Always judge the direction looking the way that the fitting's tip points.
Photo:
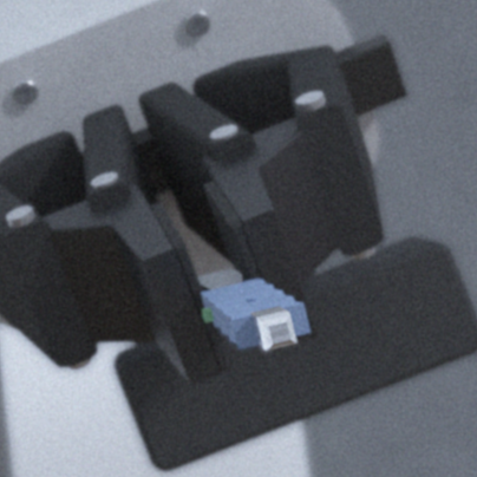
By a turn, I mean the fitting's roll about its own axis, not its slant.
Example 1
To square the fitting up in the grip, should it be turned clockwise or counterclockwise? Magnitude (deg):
Clockwise, 8.0 degrees
